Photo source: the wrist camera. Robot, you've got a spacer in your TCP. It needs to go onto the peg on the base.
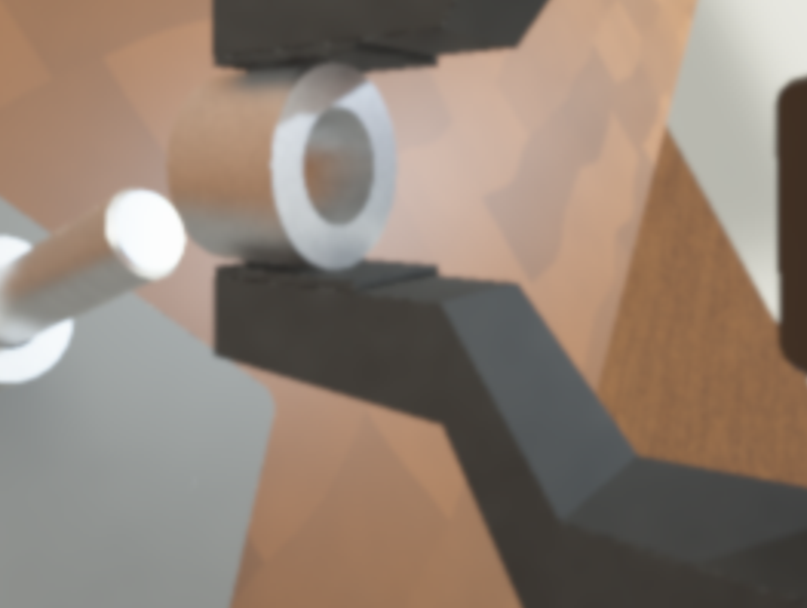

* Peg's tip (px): (150, 230)
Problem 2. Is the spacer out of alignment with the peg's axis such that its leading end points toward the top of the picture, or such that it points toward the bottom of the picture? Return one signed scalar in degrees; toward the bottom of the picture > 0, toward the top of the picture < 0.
-20
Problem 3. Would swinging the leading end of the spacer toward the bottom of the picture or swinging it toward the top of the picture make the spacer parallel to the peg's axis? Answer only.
Down
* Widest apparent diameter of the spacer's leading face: 184 px
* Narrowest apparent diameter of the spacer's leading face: 130 px
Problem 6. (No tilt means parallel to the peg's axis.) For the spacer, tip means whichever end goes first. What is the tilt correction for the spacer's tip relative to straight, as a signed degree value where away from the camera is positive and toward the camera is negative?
-8°
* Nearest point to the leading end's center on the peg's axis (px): (226, 189)
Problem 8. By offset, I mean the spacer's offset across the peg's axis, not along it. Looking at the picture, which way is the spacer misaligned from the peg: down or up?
Up
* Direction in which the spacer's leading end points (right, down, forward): [-0.77, 0.01, 0.63]
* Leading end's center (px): (235, 166)
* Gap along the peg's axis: 14 mm
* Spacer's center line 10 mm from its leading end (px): (301, 166)
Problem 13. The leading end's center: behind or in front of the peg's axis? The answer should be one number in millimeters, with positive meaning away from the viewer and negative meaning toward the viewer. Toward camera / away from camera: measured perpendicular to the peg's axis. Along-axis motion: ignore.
3
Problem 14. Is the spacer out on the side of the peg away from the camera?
Yes
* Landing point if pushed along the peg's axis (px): (160, 208)
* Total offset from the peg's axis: 4 mm
